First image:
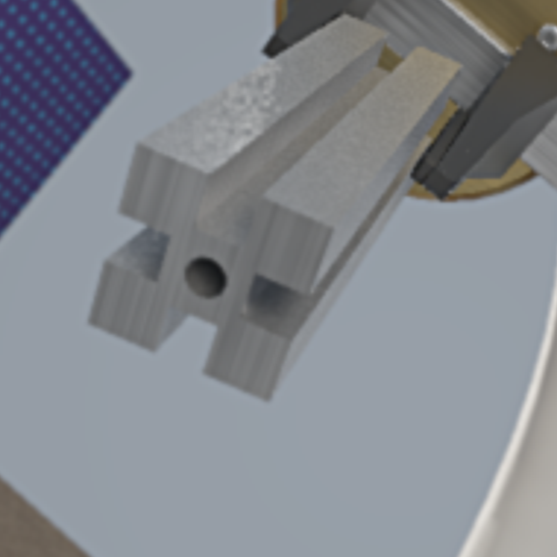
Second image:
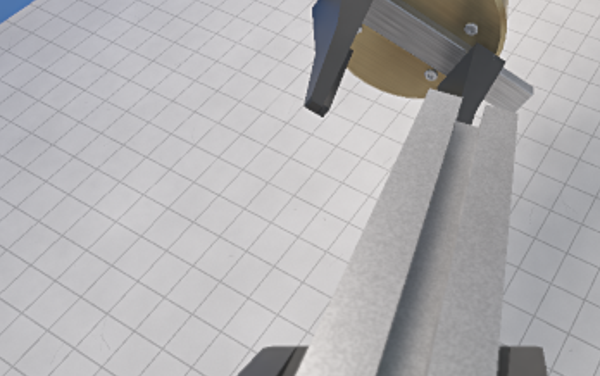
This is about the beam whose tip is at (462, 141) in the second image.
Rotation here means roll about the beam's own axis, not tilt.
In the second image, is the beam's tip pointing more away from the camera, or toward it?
away
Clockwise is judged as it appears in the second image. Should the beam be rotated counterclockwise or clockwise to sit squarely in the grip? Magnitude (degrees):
counterclockwise, 17°
